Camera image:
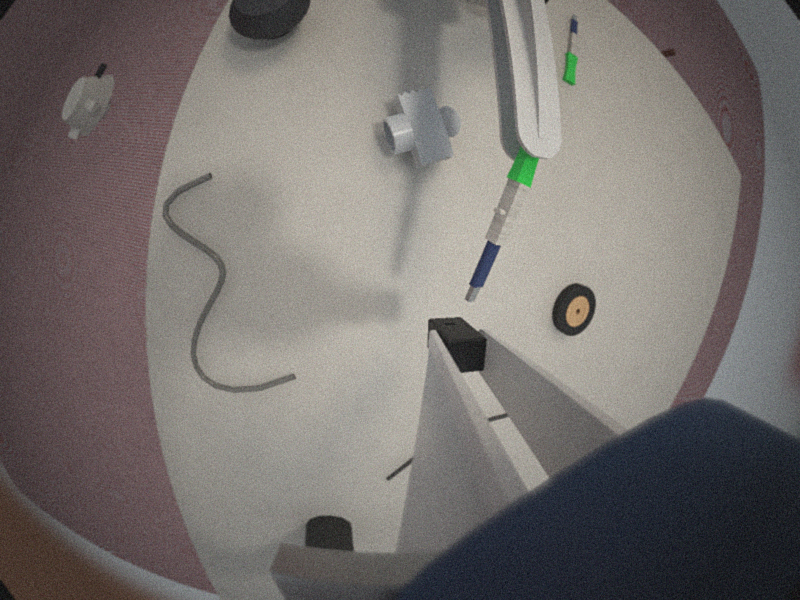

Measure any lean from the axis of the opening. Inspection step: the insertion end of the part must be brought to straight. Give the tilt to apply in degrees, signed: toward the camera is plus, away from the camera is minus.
11°
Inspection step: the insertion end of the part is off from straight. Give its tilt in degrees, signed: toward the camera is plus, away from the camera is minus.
-11°
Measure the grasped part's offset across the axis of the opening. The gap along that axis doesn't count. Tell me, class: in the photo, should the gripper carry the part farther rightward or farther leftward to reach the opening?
It should carry it farther leftward.
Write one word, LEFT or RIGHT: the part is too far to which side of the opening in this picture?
RIGHT
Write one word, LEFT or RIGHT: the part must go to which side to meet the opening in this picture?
LEFT
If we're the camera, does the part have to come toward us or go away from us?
toward us
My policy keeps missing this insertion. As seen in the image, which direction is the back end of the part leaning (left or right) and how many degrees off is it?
Right, 19 degrees
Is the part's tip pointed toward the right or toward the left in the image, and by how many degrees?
Toward the left, 19°
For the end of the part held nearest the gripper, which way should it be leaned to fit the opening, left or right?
left
